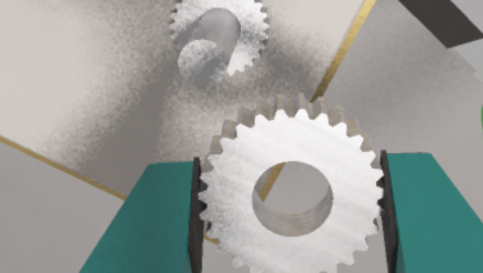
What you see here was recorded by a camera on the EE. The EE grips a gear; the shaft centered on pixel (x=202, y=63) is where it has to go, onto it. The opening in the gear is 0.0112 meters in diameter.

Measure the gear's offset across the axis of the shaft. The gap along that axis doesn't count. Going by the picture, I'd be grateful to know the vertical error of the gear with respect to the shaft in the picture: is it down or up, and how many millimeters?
Up, 1.9 mm
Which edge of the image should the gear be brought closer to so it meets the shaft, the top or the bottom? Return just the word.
bottom
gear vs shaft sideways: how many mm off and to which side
21.7 mm, right
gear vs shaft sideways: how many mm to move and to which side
21.7 mm, left
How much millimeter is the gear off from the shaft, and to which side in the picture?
21.7 mm to the right
